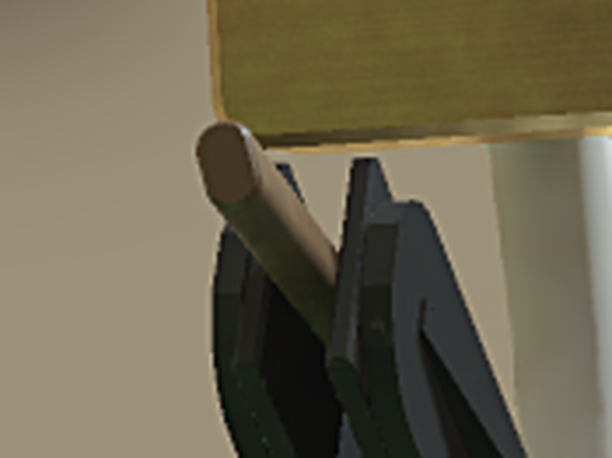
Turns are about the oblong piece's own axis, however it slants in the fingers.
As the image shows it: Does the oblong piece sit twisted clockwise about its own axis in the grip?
No
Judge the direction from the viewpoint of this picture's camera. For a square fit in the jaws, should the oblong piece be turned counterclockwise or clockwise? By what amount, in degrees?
Clockwise, 17°
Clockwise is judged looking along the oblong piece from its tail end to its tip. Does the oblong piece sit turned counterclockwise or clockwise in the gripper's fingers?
Clockwise
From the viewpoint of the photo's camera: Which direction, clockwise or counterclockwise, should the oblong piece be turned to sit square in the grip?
Clockwise
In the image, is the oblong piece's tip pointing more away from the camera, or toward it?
Toward
